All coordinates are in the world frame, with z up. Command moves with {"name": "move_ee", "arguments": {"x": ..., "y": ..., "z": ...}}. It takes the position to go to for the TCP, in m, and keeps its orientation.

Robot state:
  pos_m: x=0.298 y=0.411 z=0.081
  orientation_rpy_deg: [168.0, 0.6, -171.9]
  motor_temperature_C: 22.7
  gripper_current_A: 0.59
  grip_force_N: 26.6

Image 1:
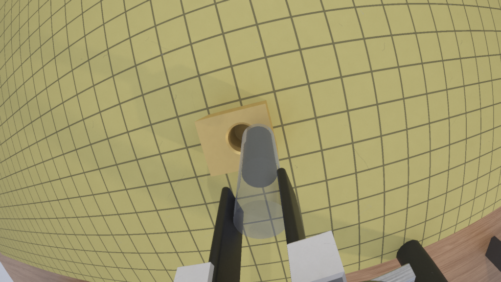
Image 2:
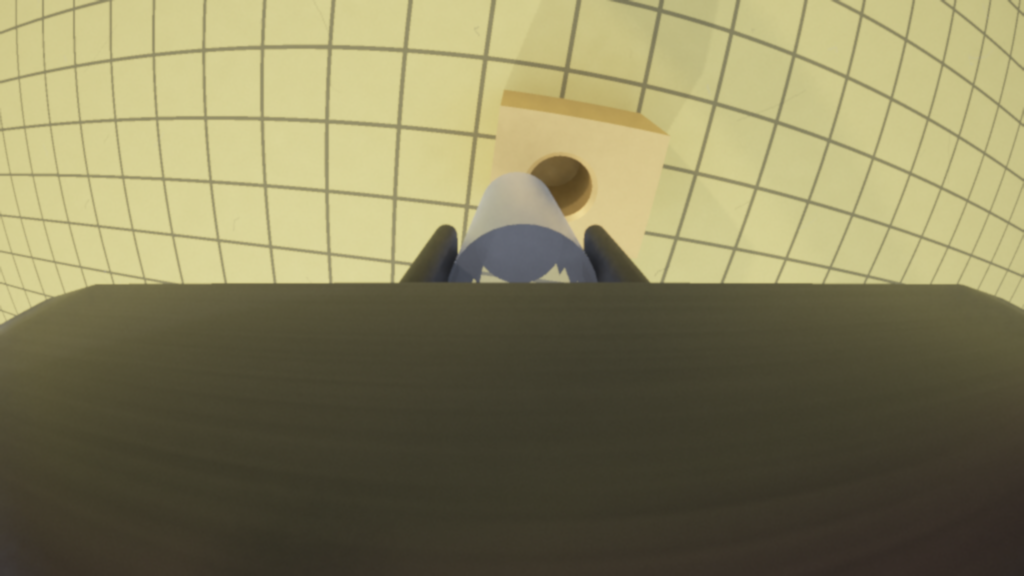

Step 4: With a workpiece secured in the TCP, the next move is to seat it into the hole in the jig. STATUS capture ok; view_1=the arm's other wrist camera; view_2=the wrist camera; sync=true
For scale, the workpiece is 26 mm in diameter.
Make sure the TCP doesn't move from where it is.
{"name": "move_ee", "arguments": {"x": 0.298, "y": 0.411, "z": 0.081}}
